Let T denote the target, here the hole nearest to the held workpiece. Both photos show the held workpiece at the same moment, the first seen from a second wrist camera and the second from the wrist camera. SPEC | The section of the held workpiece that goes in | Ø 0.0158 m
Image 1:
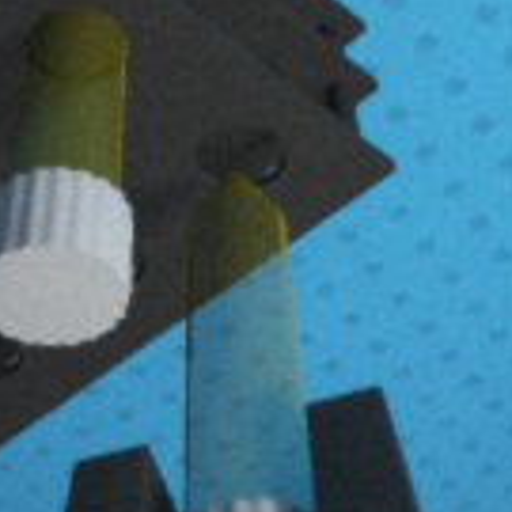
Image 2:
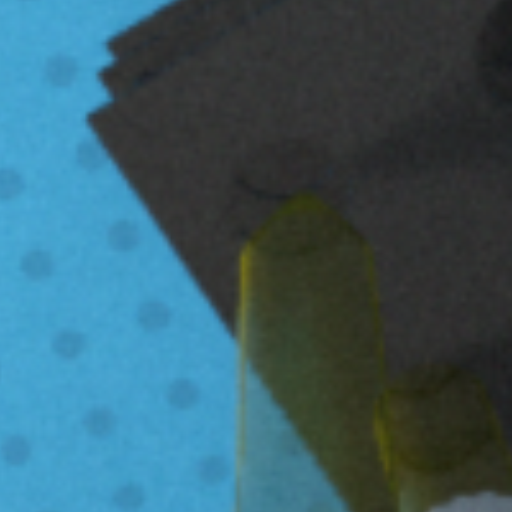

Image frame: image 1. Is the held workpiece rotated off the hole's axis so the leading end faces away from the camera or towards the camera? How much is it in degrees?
13° away
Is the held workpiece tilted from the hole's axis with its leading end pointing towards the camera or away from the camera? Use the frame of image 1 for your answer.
away
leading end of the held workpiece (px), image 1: (234, 183)
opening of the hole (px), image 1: (240, 158)
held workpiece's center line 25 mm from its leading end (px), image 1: (238, 273)
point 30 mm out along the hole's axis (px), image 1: (249, 295)
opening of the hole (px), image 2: (290, 197)
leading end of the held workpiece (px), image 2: (304, 204)
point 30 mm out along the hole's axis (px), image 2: (306, 287)
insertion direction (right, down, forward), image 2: [-0.07, -0.21, 0.97]
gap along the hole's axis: 5 mm
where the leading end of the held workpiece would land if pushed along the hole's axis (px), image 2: (302, 192)
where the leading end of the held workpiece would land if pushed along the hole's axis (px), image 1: (233, 162)
